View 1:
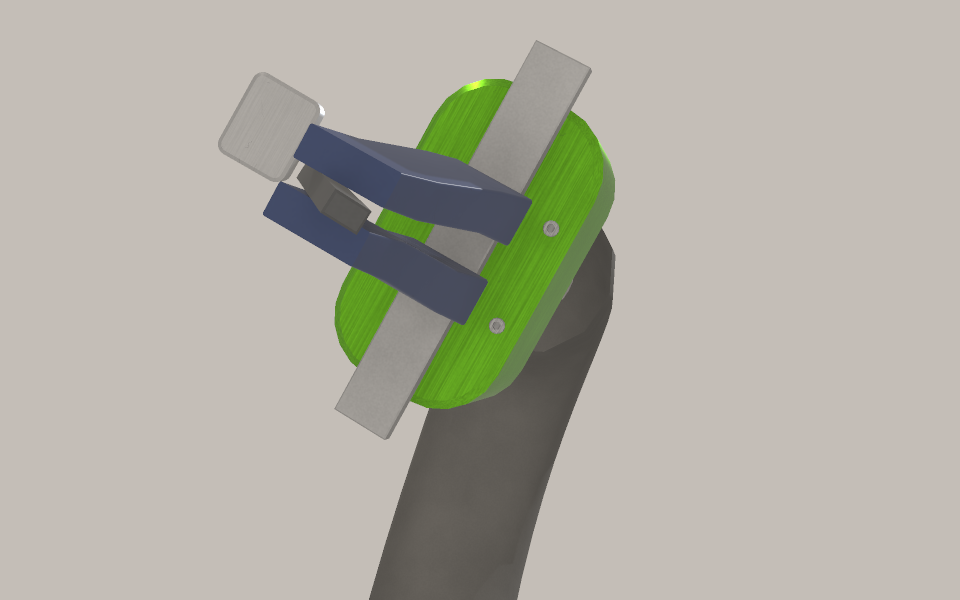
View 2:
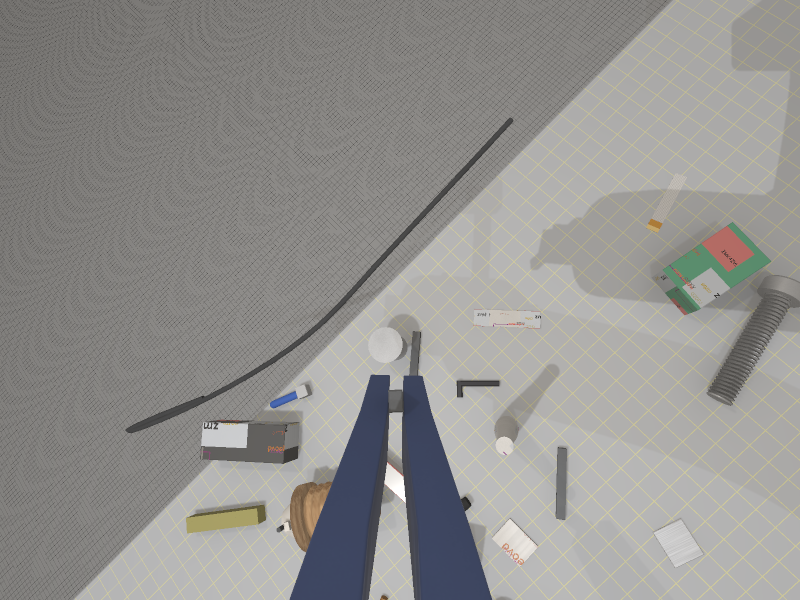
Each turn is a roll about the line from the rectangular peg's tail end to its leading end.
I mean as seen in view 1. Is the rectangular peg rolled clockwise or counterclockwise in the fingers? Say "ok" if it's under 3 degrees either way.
clockwise
